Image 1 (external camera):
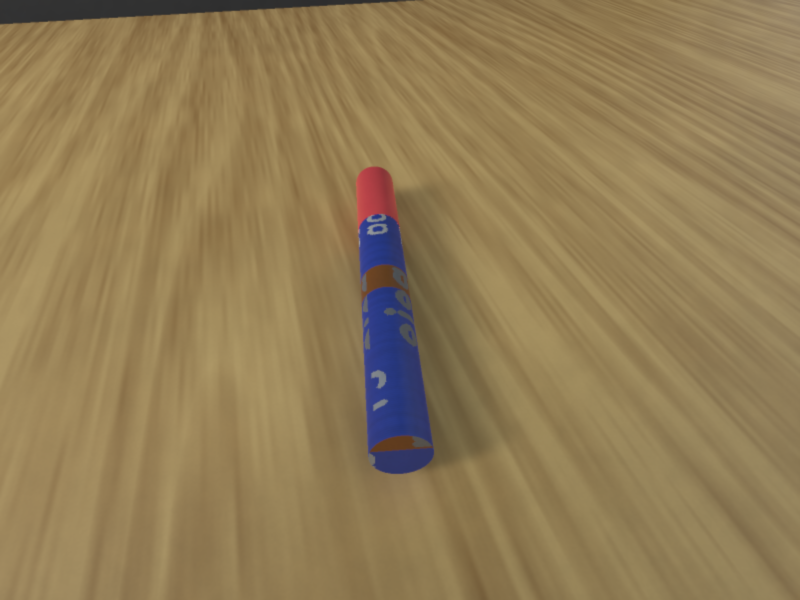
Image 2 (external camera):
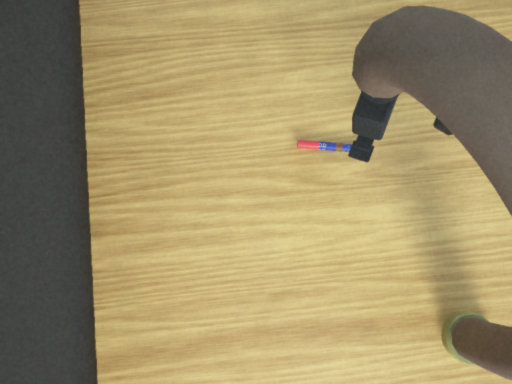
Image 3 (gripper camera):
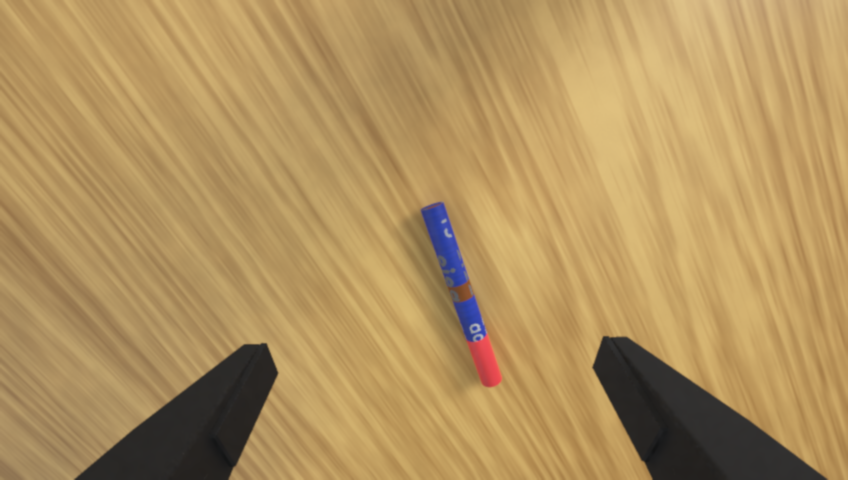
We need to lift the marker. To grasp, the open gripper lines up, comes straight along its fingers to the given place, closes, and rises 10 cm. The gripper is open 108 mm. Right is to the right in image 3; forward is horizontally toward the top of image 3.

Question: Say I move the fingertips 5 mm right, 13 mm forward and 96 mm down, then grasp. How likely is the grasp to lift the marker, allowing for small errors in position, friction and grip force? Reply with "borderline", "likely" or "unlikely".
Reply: unlikely

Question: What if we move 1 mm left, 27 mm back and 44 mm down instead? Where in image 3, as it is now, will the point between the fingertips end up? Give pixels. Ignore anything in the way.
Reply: [429, 349]

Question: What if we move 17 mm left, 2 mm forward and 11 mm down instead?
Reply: [386, 332]

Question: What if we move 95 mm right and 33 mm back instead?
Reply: [698, 437]

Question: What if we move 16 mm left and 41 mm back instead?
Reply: [390, 450]
